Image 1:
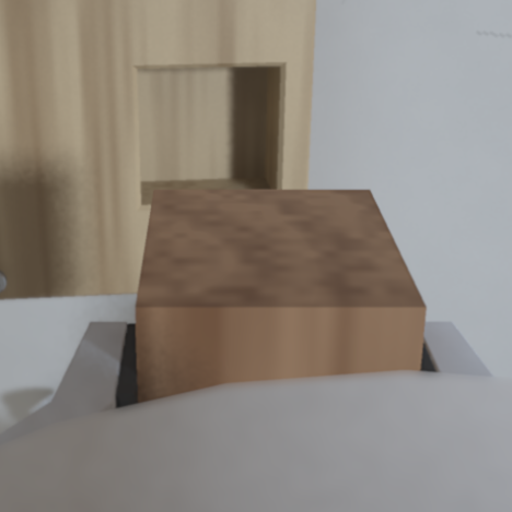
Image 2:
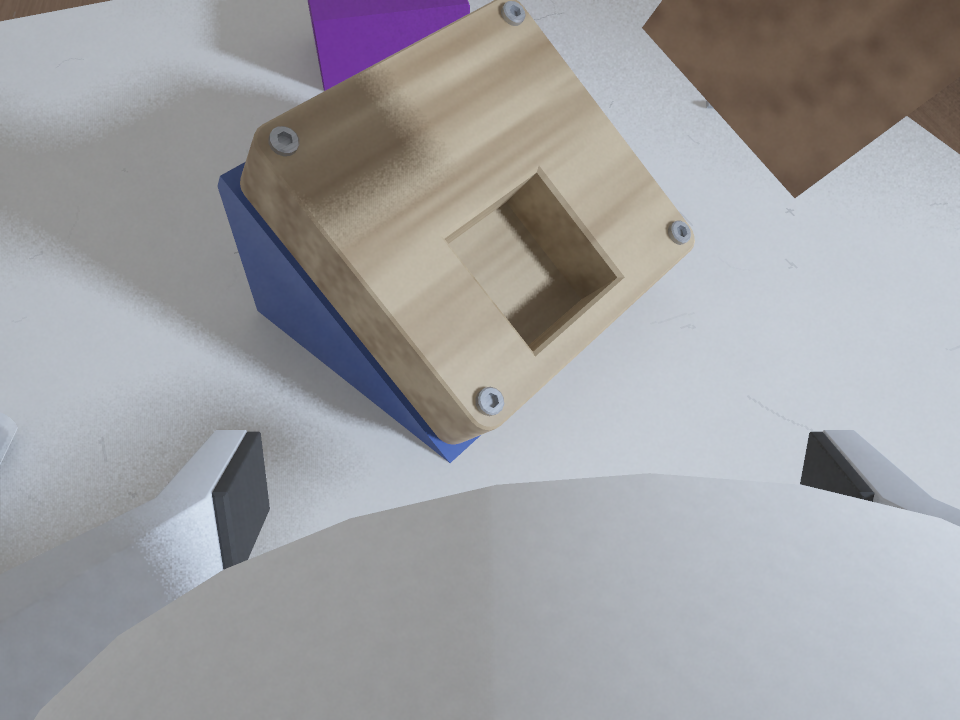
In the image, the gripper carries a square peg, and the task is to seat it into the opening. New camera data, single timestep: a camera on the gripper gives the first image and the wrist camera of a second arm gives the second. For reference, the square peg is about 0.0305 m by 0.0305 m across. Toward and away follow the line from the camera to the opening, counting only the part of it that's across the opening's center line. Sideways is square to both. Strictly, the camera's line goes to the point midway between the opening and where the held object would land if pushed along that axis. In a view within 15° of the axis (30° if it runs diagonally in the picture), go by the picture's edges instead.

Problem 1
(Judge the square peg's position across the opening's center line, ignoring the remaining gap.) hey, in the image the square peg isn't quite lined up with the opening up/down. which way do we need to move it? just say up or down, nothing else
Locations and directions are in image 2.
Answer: down

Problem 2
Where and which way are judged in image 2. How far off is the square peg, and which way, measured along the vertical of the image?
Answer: 1 mm toward the top

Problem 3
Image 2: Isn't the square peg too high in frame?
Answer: Yes

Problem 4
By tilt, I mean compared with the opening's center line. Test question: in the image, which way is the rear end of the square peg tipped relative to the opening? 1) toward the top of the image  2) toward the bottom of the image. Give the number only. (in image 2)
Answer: 1

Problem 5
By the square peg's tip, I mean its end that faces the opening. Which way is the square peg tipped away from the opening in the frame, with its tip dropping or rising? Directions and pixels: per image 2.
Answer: dropping

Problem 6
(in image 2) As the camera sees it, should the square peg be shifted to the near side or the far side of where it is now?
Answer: the far side

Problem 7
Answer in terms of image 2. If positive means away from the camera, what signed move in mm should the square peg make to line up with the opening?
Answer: +1 mm

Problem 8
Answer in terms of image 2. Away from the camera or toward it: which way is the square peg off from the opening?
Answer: toward
